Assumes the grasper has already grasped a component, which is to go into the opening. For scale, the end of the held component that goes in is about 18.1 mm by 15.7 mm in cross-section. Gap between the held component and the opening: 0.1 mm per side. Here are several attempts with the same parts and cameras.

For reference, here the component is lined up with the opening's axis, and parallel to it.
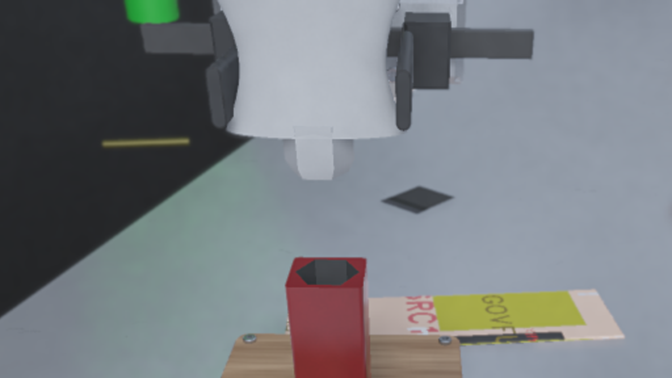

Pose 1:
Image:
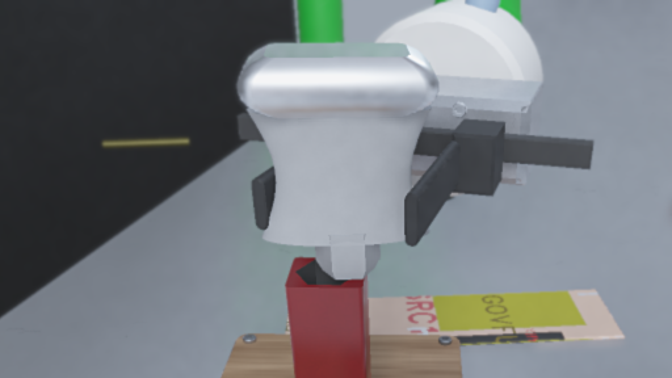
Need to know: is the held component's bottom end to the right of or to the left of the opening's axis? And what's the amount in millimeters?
right, 6.1 mm
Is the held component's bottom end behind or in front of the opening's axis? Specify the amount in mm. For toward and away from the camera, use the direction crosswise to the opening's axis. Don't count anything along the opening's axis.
in front, 0.9 mm
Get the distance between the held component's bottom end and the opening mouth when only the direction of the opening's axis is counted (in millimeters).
1.1 mm

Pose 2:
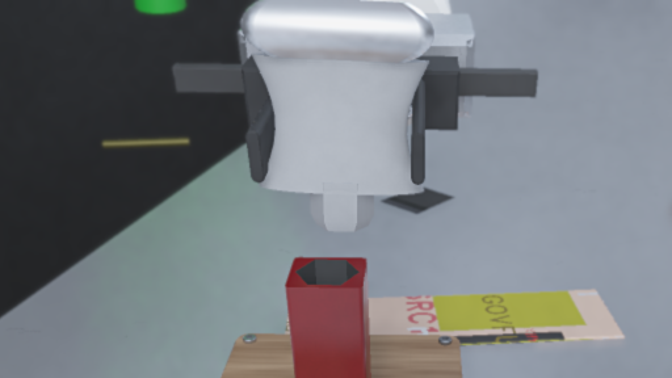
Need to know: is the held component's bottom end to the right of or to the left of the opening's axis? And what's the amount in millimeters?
right, 5.1 mm
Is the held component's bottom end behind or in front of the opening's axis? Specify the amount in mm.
behind, 8.2 mm
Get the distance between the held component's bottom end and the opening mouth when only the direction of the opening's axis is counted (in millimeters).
10.6 mm

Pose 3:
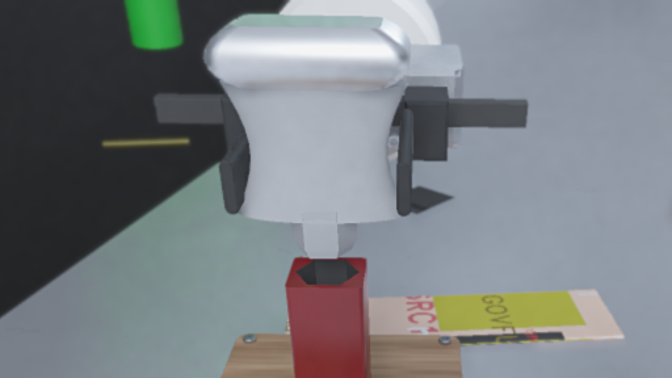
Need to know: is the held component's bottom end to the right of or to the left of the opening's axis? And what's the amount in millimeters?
0.0 mm
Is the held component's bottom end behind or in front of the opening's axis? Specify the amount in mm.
0.0 mm
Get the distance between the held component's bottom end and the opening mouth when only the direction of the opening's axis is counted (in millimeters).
7.4 mm

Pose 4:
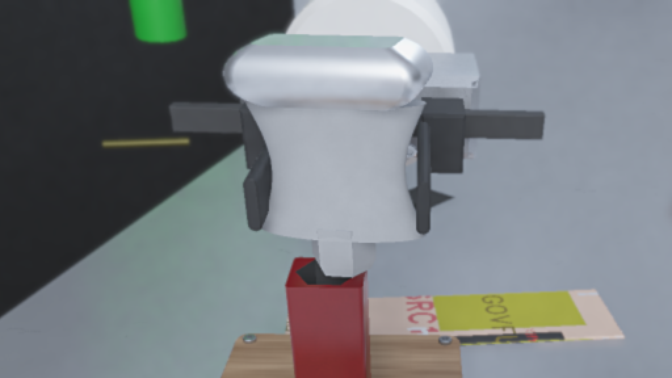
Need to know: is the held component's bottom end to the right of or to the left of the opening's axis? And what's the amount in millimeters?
right, 5.0 mm
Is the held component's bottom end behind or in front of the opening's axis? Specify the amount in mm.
in front, 4.1 mm
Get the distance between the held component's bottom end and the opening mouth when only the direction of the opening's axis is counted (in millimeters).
3.5 mm

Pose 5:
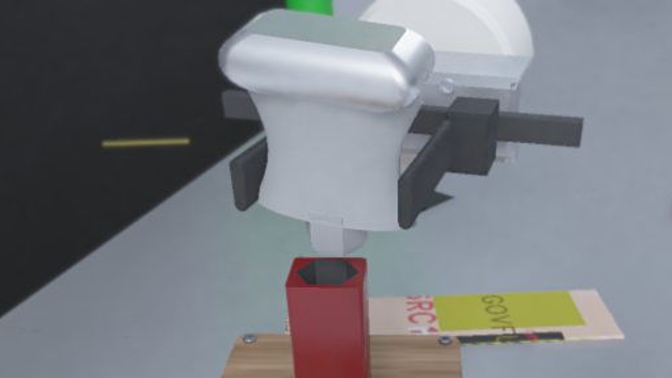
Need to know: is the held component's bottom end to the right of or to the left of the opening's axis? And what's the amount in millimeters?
right, 3.3 mm
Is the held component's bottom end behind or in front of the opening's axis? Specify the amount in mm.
behind, 3.3 mm
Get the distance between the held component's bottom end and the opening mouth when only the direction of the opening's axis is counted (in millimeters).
7.5 mm

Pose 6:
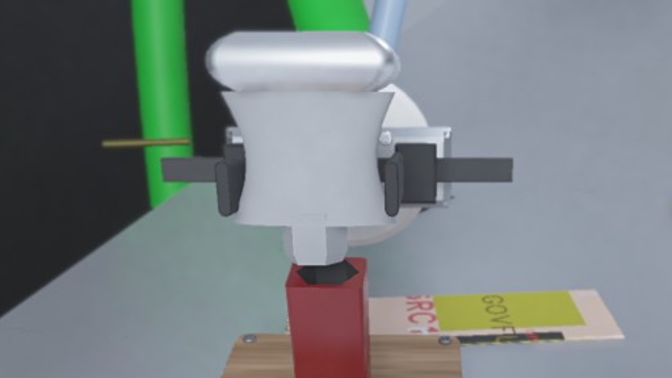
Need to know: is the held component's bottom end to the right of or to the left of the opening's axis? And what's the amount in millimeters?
left, 2.9 mm
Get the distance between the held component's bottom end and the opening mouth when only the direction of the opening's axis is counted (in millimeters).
3.6 mm

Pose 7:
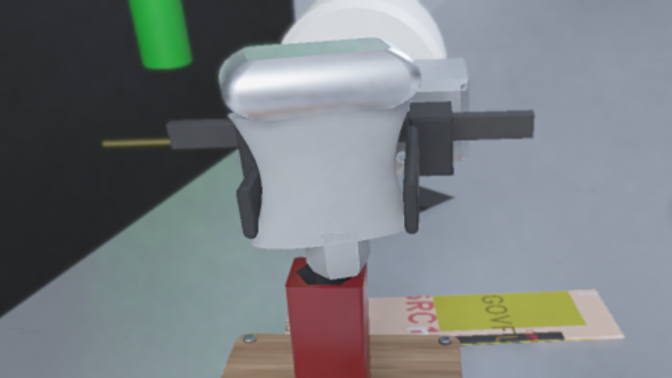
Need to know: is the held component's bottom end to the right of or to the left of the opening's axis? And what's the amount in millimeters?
right, 3.6 mm
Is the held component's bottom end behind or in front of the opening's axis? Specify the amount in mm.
in front, 0.6 mm
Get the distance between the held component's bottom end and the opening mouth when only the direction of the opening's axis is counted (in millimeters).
1.4 mm
